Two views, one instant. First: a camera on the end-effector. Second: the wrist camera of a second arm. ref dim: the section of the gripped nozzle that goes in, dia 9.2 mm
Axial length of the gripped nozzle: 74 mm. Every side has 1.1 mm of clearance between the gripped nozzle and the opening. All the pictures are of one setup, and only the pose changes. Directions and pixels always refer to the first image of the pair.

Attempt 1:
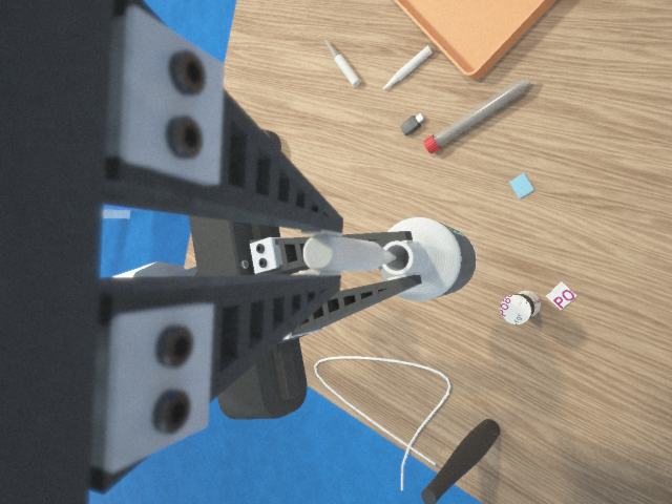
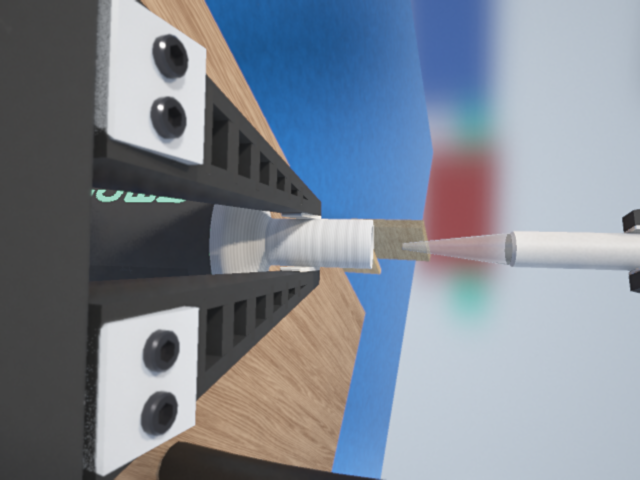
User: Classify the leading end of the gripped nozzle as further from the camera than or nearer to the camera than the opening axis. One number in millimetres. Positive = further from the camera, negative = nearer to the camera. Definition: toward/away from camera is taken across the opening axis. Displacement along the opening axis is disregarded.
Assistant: -2

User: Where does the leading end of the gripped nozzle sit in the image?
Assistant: (394, 257)

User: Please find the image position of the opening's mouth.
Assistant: (396, 257)

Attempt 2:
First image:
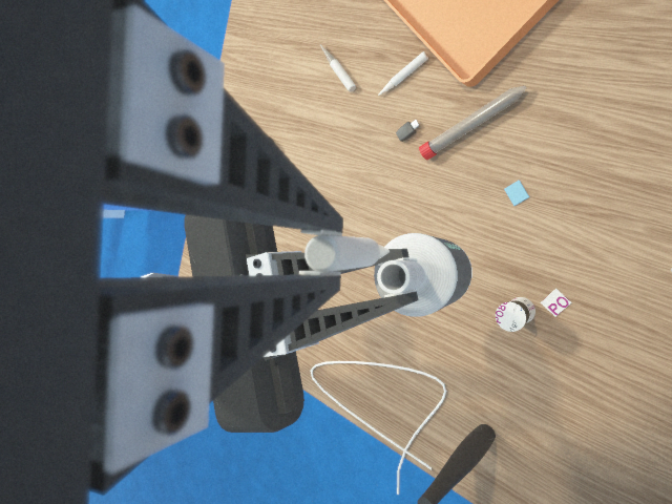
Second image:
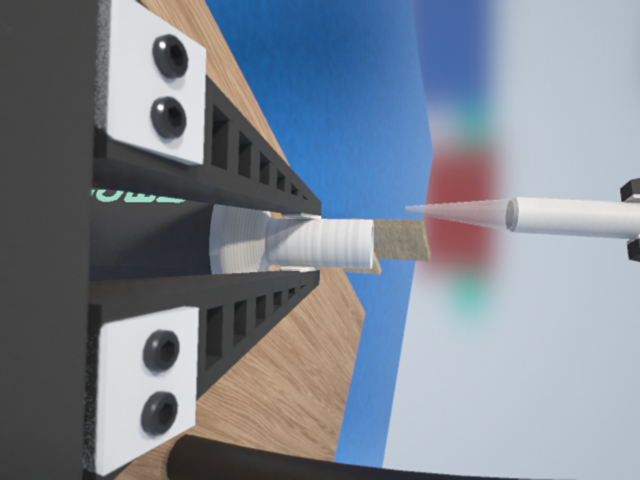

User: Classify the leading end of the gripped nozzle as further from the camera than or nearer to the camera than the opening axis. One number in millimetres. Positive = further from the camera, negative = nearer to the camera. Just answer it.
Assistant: 0

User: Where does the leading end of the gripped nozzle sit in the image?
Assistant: (387, 251)

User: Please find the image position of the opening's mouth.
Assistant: (393, 277)

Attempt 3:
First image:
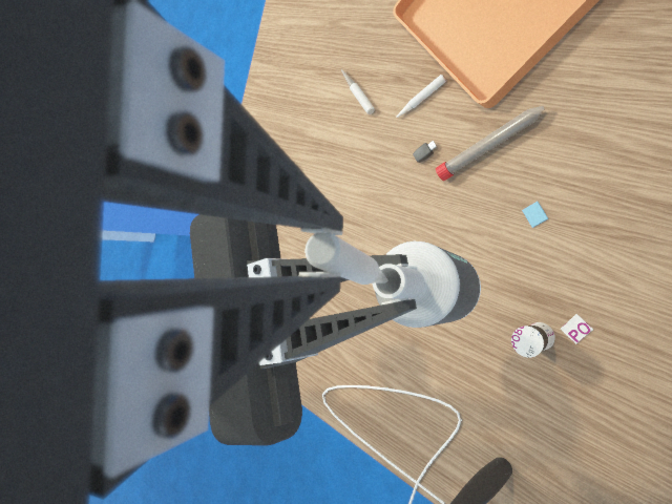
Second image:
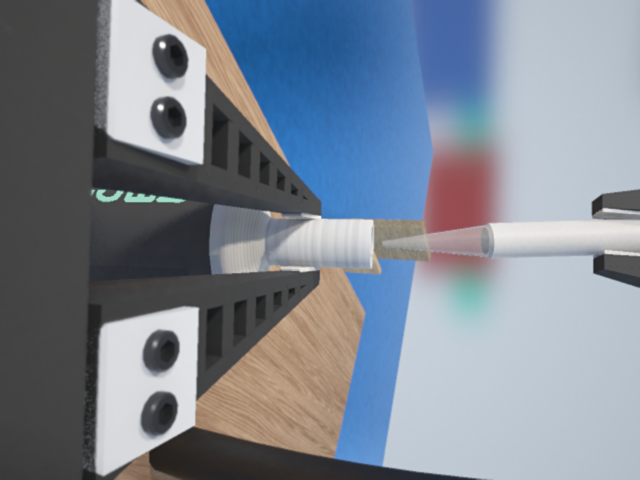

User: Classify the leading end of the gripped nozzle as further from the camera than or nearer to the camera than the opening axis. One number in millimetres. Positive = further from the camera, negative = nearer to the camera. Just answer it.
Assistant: 0

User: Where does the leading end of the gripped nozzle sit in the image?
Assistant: (385, 280)

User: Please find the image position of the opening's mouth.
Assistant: (388, 281)

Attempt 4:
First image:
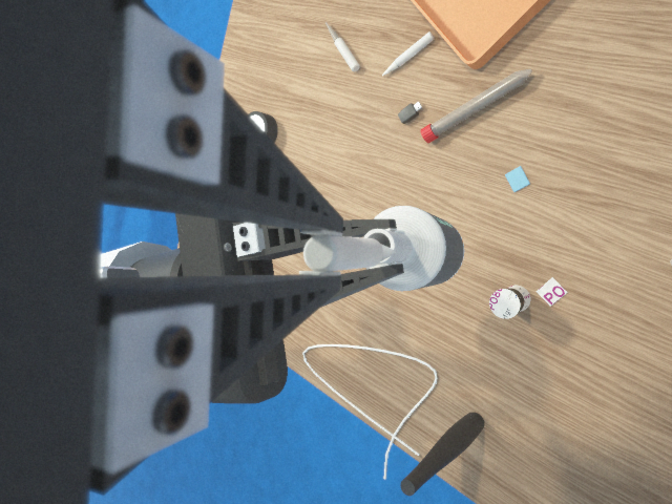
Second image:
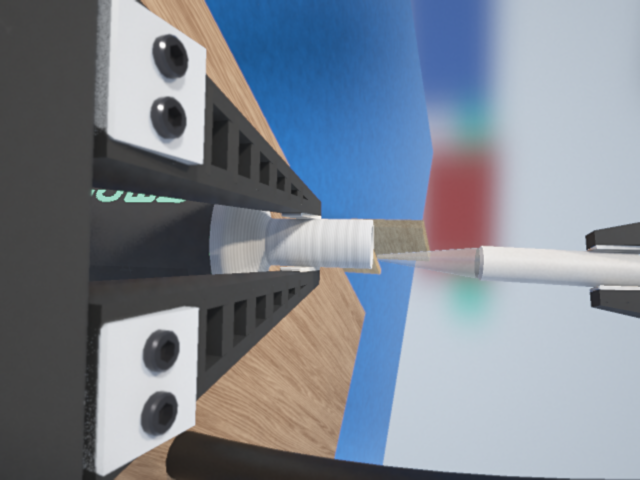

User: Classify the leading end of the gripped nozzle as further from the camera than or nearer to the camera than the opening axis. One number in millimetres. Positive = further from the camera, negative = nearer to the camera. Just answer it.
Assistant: -8

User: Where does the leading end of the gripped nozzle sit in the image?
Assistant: (393, 252)

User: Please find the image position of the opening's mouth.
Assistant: (377, 245)

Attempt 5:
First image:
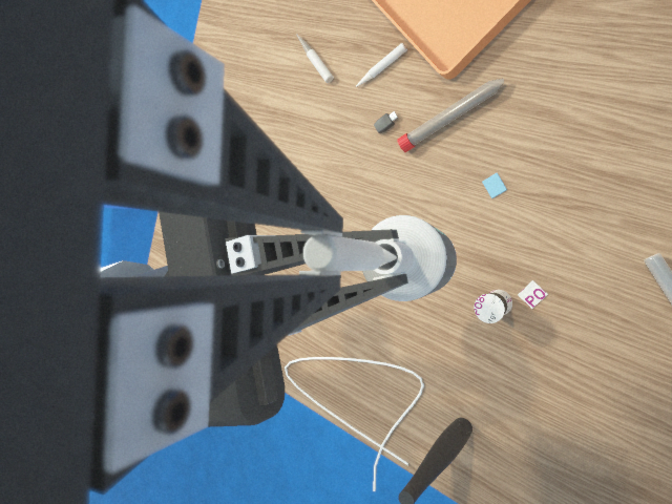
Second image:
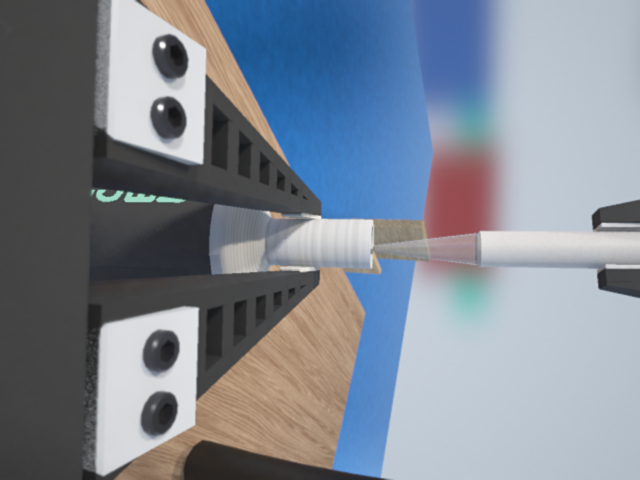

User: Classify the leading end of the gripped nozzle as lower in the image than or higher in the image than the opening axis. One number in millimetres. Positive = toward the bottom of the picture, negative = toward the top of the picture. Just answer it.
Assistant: 0

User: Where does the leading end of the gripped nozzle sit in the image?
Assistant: (394, 257)

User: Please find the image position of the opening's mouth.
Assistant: (384, 256)
